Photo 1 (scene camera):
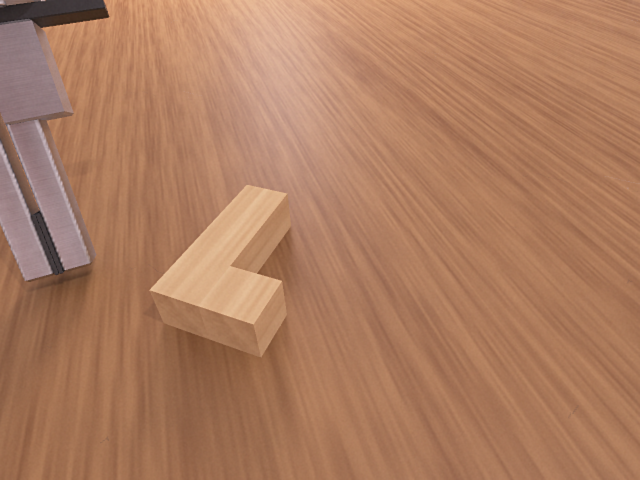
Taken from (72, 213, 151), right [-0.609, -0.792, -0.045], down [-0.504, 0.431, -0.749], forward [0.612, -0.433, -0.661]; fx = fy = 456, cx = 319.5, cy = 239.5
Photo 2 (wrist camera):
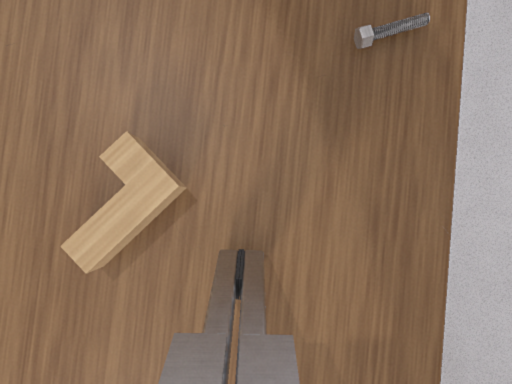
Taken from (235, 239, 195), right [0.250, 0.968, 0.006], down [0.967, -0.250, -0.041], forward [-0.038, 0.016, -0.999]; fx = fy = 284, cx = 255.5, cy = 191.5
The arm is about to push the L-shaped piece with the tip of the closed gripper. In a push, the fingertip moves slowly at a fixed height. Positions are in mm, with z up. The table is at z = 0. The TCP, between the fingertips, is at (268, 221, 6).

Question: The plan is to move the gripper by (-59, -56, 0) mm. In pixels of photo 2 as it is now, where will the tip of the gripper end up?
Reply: (137, 193)

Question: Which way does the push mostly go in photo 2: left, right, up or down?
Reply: left

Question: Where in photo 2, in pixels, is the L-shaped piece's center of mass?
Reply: (128, 202)

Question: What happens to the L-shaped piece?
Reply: It slides, and turns counterclockwise by about 30° (seen from above).

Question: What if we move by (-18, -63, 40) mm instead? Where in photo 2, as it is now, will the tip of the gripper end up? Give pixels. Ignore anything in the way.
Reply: (111, 271)
